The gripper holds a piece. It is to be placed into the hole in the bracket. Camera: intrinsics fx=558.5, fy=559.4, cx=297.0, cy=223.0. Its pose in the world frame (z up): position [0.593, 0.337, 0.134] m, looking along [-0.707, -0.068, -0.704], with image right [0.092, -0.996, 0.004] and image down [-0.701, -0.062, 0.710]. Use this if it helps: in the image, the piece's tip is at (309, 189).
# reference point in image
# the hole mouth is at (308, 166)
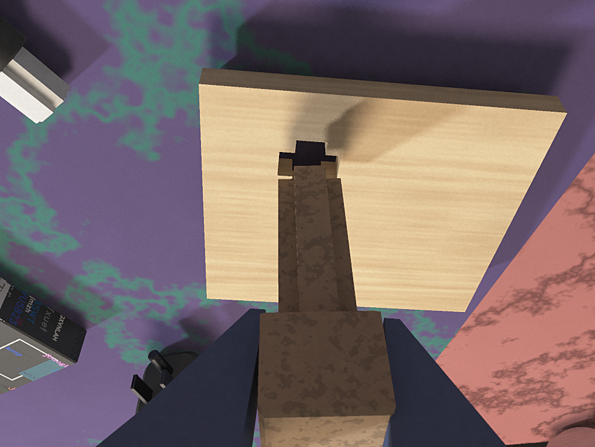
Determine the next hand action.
Turn the piece 5° clockwise, as seen from its rear end. Then guide it straight in.
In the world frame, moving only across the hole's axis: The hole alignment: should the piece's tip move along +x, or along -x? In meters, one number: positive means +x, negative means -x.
+0.0002
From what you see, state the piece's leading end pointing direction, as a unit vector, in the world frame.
[-0.01, 0.02, -1.00]
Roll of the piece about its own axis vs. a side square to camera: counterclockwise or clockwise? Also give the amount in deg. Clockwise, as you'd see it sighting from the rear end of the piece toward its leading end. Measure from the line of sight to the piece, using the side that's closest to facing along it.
Clockwise, 4°
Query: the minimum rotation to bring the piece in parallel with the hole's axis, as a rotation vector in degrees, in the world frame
[-1, -1, 0]
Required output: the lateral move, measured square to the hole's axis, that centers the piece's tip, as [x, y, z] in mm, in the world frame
[0.2, 0.0, 0.0]
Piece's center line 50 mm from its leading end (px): (319, 356)
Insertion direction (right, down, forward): [0.00, -0.71, 0.70]
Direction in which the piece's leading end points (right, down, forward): [-0.03, -0.70, 0.71]
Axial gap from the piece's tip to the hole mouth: 0.0096 m
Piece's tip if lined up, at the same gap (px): (309, 189)
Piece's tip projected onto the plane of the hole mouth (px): (308, 166)
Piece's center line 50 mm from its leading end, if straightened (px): (313, 358)
